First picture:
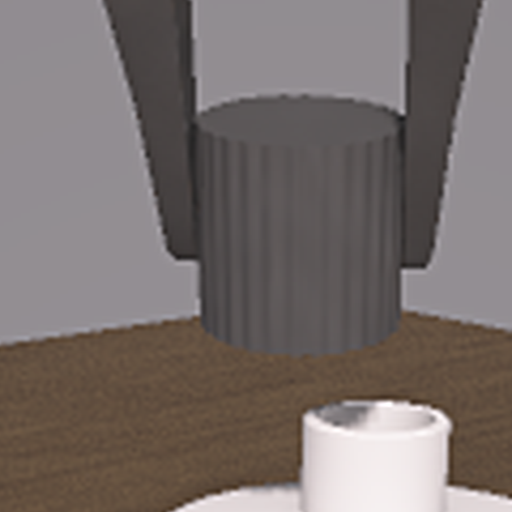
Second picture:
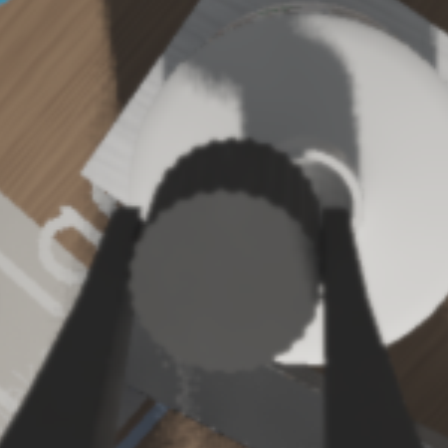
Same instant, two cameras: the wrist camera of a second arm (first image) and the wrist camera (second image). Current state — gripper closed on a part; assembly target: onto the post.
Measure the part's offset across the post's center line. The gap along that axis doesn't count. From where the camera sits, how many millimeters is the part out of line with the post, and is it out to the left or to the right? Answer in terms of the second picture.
8.2 mm, to the left
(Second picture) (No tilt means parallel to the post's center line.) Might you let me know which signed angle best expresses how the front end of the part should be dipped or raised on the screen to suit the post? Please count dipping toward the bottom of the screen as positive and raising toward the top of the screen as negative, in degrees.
+8.9°
